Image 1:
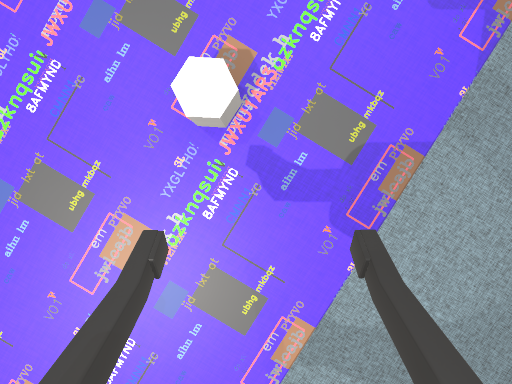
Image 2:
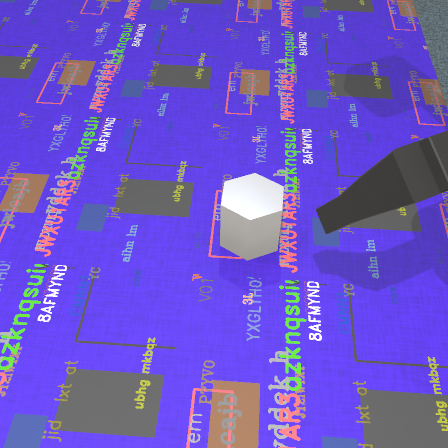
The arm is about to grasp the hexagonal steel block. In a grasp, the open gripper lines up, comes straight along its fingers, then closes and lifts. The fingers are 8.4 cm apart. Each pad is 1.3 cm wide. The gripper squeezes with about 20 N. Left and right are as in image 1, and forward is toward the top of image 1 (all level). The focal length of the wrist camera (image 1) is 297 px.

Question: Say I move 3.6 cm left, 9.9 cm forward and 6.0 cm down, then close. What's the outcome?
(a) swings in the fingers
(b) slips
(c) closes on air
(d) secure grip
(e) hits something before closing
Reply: b

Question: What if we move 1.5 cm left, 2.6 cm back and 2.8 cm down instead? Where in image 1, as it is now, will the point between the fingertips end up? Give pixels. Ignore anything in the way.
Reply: (231, 275)

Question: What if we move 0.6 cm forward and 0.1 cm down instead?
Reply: (258, 227)
